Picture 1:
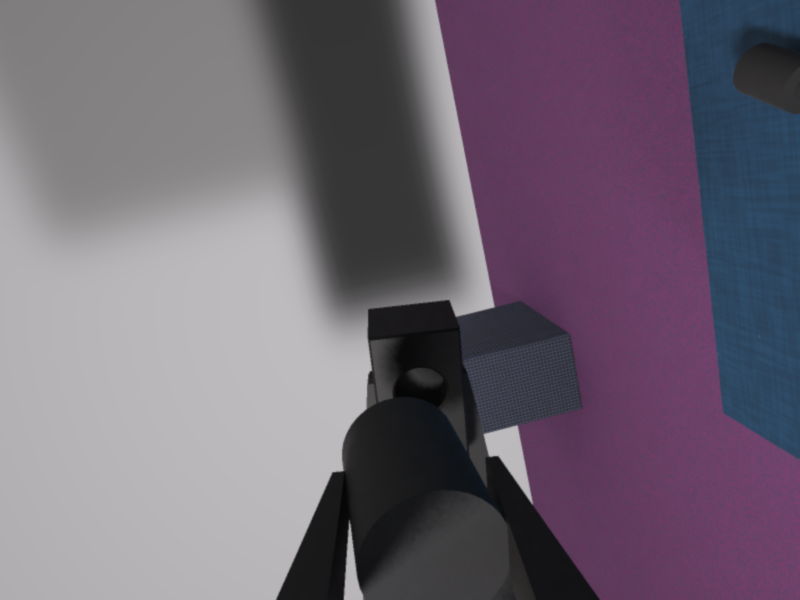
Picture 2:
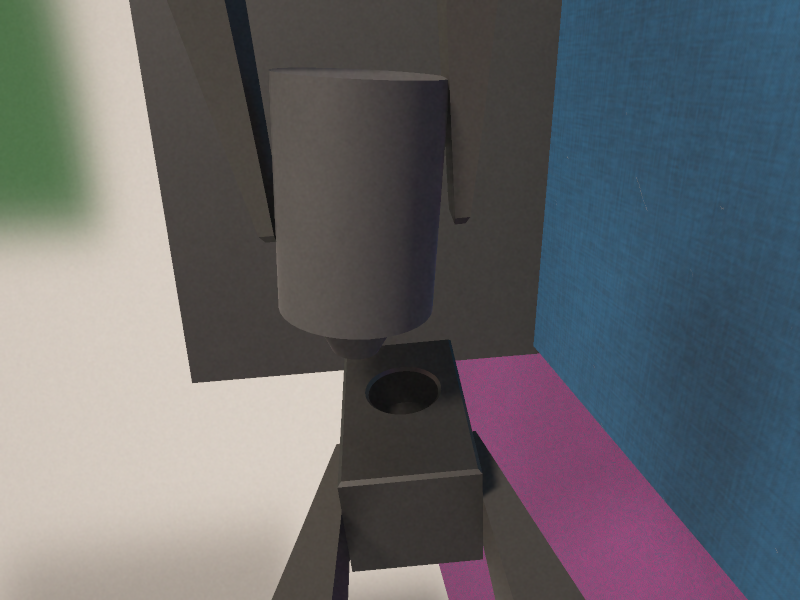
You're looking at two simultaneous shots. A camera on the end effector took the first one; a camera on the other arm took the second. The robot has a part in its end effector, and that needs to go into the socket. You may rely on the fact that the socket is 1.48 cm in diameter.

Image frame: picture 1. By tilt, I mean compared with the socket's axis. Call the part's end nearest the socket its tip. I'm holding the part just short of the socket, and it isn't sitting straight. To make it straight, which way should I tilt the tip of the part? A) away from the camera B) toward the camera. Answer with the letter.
B
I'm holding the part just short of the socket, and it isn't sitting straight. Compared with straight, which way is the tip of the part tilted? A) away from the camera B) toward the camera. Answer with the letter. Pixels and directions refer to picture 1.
A
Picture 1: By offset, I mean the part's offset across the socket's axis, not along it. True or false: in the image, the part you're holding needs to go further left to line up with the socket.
False
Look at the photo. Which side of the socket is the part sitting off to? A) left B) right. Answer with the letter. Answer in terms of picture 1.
A
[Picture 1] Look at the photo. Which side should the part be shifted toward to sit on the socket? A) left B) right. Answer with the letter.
B
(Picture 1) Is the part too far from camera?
Yes
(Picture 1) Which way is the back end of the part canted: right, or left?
It's canted right.
